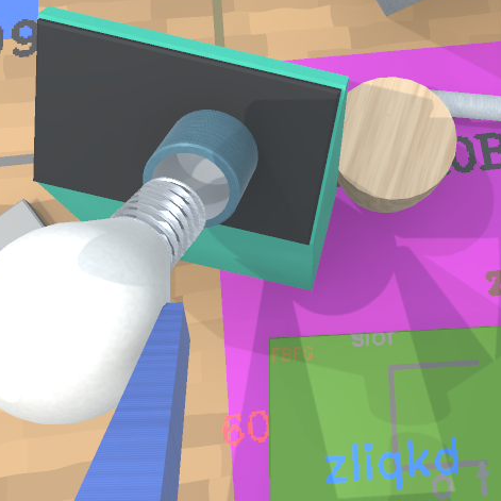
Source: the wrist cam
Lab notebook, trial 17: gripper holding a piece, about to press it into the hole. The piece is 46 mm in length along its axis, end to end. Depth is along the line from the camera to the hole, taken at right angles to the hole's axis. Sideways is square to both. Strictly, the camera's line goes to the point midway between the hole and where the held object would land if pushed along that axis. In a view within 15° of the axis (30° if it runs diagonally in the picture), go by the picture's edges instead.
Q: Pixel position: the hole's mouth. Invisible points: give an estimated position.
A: (190, 187)
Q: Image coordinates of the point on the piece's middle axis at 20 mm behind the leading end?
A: (112, 274)
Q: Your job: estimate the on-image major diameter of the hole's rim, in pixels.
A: 80
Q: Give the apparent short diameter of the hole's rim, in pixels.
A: 65
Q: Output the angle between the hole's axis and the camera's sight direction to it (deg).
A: 36
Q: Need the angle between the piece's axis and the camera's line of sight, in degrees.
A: 45
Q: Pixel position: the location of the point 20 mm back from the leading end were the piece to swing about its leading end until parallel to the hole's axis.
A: (132, 275)
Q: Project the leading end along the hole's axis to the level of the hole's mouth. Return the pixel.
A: (188, 183)
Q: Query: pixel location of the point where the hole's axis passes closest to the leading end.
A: (175, 212)
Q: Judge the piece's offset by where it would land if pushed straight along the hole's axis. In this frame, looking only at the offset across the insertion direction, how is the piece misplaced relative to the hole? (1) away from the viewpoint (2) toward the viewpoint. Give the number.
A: 2
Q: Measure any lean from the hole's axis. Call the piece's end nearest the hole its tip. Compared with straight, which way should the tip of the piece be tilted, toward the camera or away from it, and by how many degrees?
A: Away from the camera, 6°
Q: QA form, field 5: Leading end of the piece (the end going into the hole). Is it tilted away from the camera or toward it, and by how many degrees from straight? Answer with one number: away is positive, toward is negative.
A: -6°
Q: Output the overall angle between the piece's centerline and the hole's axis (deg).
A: 10
